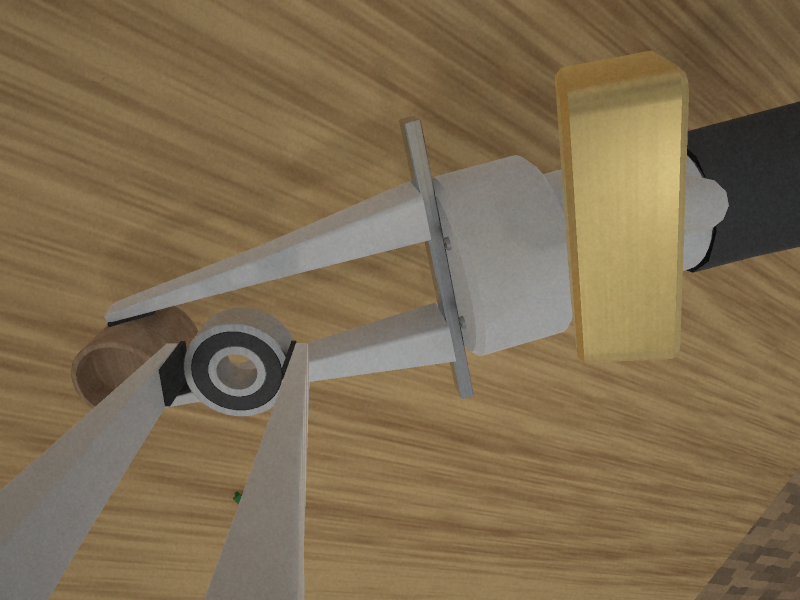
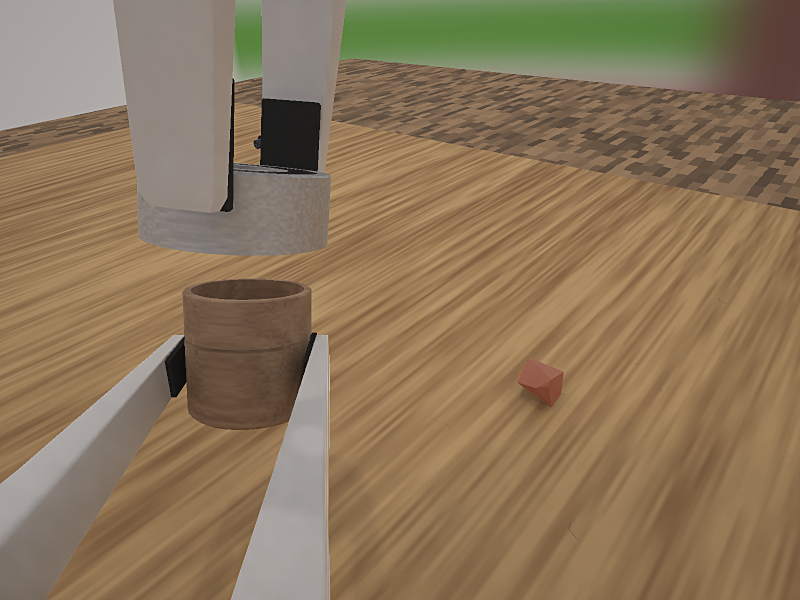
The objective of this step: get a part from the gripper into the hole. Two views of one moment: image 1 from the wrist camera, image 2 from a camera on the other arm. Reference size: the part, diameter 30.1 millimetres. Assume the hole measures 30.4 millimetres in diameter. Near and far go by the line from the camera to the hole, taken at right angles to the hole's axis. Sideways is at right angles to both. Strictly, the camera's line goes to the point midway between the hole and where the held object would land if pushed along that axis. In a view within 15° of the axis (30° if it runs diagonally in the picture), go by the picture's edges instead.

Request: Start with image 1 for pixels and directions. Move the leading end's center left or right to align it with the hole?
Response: Left
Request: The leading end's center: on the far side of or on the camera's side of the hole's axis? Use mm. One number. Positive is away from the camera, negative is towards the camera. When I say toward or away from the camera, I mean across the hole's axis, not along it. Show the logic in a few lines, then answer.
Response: Image 1: leading end at [246, 353], hole at [119, 384]
Image 2: leading end at [237, 237], hole at [248, 288]
Let g be the gap along the axis, d the offset away from image 1's camera, and s the offset to the right in image 1
s ≈ 27.5 mm
In image 1 it looks -26.5 mm out along the axis: 0.69 g + 0.73 d - 0.07 s = -26.5
In image 2 it looks 8.6 mm out along the axis: 0.98 g + 0.17 d - 0.08 s = 8.6
Solving: g = 20.2 mm, d = -52.7 mm
So: -52.7
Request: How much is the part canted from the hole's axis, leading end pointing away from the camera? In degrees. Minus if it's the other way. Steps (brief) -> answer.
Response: If it were straight, the part would be seen about 35° from end-on
It's seen about 31° from end-on
Its rear end leans 35 - 31 = 4° towards the camera, so its leading end points away from the camera
So: 4
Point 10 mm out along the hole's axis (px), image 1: [105, 400]
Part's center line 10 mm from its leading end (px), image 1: [238, 369]
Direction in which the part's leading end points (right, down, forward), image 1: [-0.03, -0.38, 0.93]
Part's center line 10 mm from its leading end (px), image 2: [238, 176]
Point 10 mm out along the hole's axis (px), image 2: [248, 252]
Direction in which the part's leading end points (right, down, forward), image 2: [-0.09, 0.96, 0.26]
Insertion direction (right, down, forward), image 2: [-0.03, 0.98, 0.20]
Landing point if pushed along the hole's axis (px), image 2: [240, 351]
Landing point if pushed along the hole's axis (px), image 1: [262, 321]
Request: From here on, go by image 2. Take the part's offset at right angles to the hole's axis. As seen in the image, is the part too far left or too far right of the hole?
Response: Too far left
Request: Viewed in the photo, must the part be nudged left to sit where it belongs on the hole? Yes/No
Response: No
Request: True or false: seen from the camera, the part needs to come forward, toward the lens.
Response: False
